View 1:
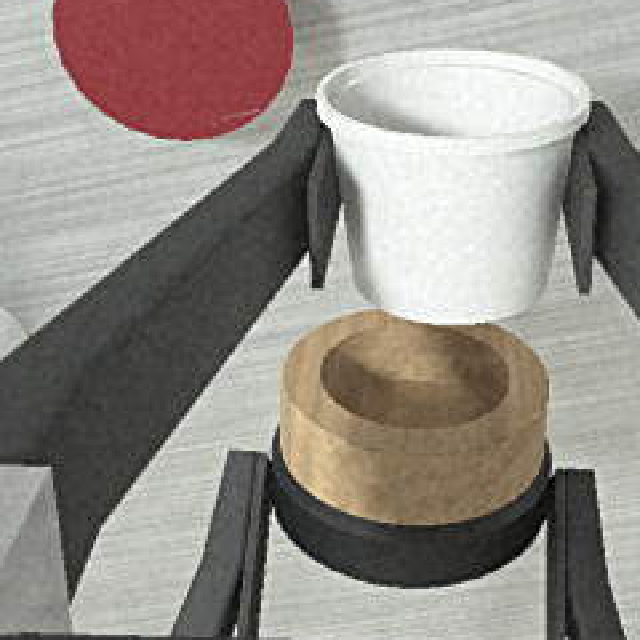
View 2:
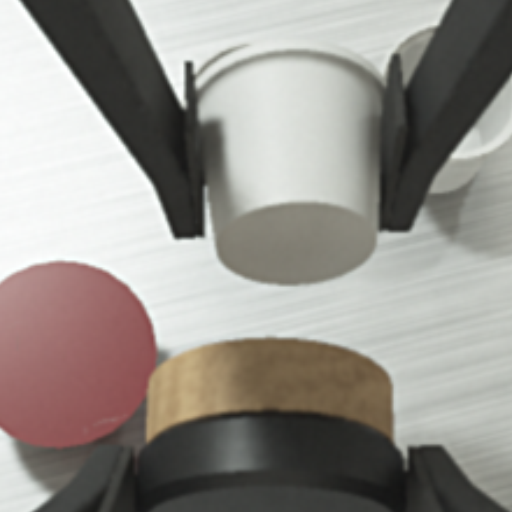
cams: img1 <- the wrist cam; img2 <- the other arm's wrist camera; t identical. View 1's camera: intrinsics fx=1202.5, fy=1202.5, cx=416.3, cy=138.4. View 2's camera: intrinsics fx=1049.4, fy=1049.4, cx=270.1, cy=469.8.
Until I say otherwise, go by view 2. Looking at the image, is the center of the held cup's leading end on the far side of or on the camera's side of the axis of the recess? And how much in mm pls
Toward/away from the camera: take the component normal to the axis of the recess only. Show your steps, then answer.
View 2: leading end at [296, 246], recess at [270, 389]
View 1: leading end at [450, 274], recess at [415, 372]
Let g be the gap along the axis, d the offset away from view 2's camera, and s the offset to the right in view 2
s ≈ 4.4 mm
In view 2 it looks 24.1 mm out along the axis: 0.92 g - 0.39 d + 0.01 s = 24.1
In view 1 it looks 13.8 mm out along the axis: 0.84 g + 0.54 d - 0.01 s = 13.8
Solving: g = 22.3 mm, d = -9.1 mm
=> 9.1 mm to the camera's side
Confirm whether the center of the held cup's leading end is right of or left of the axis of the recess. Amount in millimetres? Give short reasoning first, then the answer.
Leading end at [296, 246], recess at [270, 389]
Gap along the axis ≈ 22.3 mm
Pushed straight in, it lands at [297, 367]
Its miss has a component of 26.6 px right
Scale that way ≈ 5.98 px/mm
Offset = 26.6 / 5.98 = 4.4 mm
=> 4.4 mm right
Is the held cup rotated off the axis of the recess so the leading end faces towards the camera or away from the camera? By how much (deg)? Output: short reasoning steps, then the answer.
Leading end at [296, 246]
20 mm back along its center line: [290, 146]
If it were straight, that would be at [295, 146]
The difference has a component of 0.1 px towards the camera
At about 3.48 px/mm, that's 0.1 / 3.48 = 0.0 mm
Its back end leans asin(0.0 / 20) = 0° that way
=> 0 degrees
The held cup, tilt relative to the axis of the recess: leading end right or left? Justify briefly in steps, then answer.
Leading end at [296, 246]
20 mm back along its center line: [290, 146]
If it were straight, that would be at [295, 146]
The difference has a component of 4.6 px left
At about 5.69 px/mm, that's 4.6 / 5.69 = 0.8 mm
Its back end leans asin(0.8 / 20) = 2° that way, so its leading end points right
=> right
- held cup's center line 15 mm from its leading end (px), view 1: [452, 176]
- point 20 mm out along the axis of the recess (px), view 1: [421, 257]
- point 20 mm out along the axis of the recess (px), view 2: [270, 285]
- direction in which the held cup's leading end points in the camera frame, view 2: [0.04, 0.95, -0.32]
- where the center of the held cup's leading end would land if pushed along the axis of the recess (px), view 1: [442, 408]
